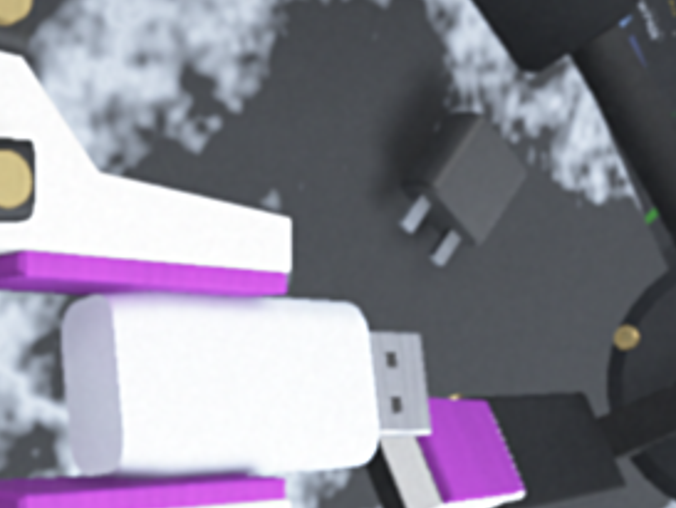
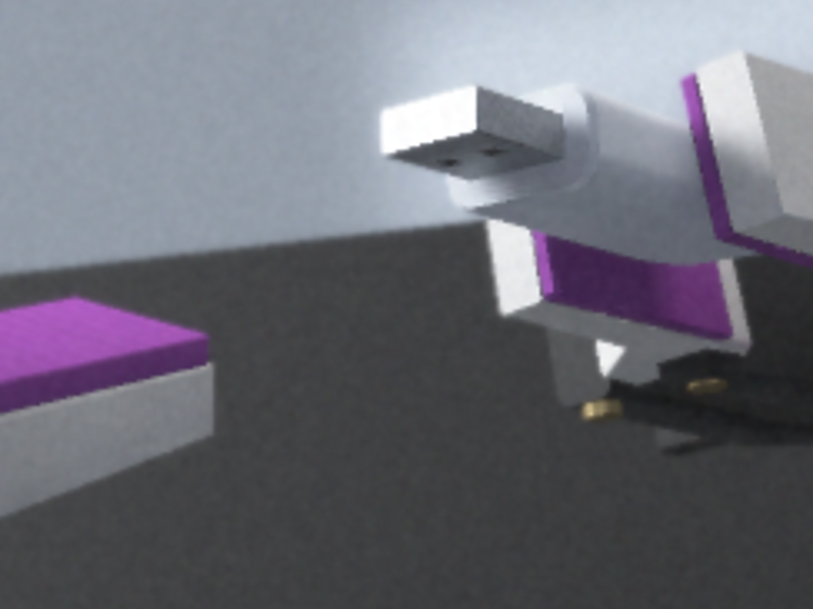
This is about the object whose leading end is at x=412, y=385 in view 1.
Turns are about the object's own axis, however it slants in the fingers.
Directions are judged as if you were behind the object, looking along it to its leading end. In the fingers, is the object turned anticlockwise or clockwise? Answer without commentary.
Anticlockwise
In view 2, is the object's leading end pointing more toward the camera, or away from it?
Toward
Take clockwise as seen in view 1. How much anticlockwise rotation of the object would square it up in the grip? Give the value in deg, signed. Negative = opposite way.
-8.8
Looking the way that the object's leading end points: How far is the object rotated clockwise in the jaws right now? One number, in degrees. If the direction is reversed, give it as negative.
-8.8
